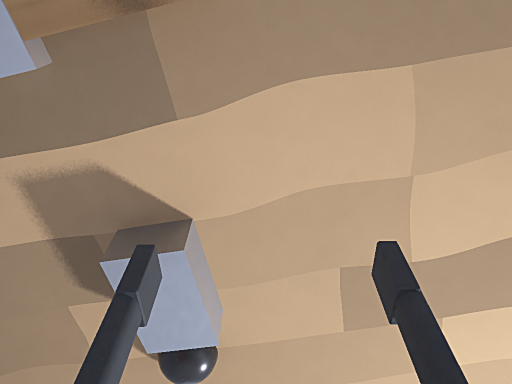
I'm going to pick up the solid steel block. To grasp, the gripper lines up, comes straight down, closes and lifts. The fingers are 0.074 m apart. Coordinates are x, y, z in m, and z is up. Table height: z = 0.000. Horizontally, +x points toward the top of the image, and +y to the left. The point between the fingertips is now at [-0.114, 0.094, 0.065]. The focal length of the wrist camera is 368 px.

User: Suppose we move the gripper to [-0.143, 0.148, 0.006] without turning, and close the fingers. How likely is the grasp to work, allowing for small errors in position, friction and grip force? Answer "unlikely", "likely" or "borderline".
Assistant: borderline

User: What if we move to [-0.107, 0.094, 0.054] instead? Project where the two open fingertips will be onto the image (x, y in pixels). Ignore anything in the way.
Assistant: [163, 227] and [369, 224]
